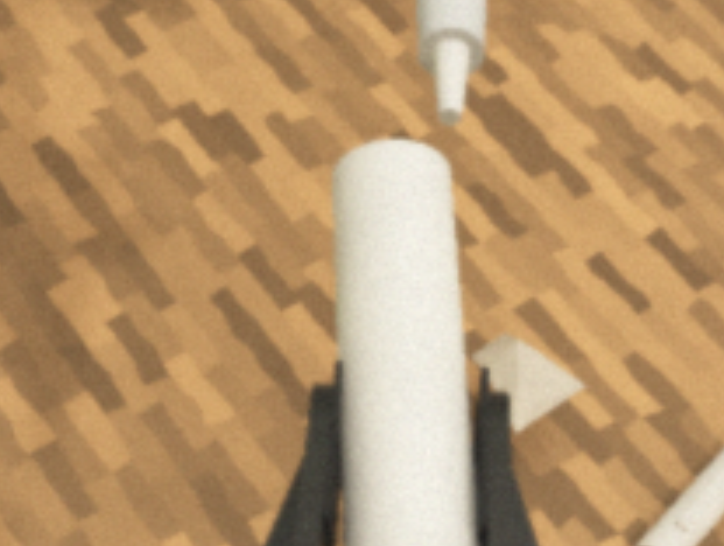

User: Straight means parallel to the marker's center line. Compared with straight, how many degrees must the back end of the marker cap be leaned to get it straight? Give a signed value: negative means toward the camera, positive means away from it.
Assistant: -7.2°
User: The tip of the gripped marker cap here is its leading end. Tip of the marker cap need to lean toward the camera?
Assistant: No
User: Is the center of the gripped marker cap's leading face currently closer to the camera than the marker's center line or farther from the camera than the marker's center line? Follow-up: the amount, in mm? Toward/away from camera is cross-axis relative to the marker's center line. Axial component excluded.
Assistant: Closer, 2.9 mm
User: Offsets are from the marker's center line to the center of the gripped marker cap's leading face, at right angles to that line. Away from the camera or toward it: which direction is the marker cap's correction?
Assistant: Away from the camera.
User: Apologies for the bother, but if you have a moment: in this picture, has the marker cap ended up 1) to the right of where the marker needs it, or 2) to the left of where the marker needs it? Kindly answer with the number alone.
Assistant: 2
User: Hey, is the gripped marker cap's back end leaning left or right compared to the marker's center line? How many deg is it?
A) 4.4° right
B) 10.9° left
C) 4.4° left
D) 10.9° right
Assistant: A
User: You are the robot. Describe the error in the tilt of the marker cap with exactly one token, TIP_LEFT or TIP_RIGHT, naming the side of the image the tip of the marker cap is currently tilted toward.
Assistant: TIP_LEFT
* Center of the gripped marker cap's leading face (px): (391, 174)
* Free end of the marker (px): (450, 117)
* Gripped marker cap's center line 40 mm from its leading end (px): (408, 495)
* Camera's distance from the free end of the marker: 16.7 cm
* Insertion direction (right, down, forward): [0.04, -0.84, 0.53]
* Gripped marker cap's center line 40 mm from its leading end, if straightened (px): (378, 473)
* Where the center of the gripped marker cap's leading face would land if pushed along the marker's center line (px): (394, 98)
